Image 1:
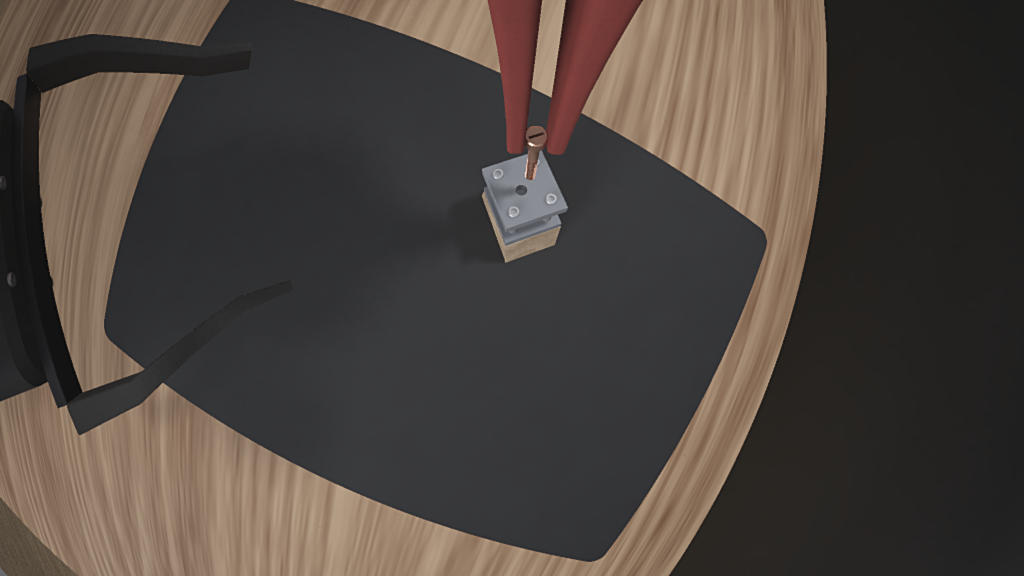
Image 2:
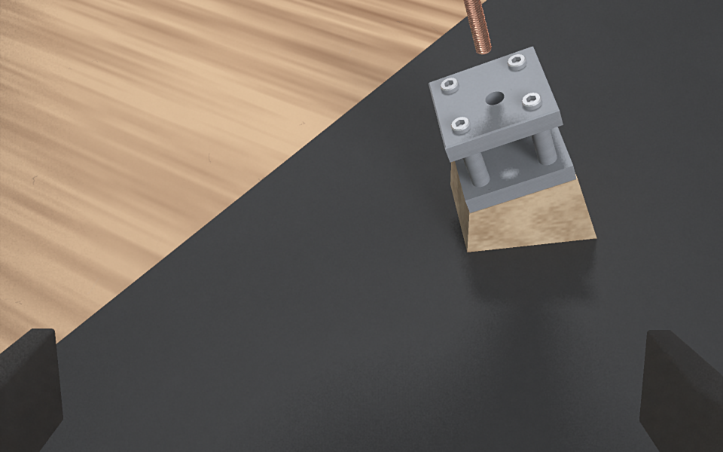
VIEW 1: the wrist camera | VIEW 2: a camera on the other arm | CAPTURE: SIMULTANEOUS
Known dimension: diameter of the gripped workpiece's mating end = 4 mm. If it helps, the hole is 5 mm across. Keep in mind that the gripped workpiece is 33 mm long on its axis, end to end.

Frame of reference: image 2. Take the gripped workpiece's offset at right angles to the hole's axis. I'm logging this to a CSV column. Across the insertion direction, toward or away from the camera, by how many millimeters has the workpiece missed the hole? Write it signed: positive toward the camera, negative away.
-2.6

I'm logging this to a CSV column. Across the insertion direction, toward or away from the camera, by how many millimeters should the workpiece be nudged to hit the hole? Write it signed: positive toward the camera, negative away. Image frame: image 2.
2.6

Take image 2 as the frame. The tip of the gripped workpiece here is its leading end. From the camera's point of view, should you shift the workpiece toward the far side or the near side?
The near side

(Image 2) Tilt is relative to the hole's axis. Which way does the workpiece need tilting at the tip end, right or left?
Right

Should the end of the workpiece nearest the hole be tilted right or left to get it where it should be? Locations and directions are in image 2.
right

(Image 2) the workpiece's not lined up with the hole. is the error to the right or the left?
to the right

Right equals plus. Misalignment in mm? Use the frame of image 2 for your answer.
1.1 mm
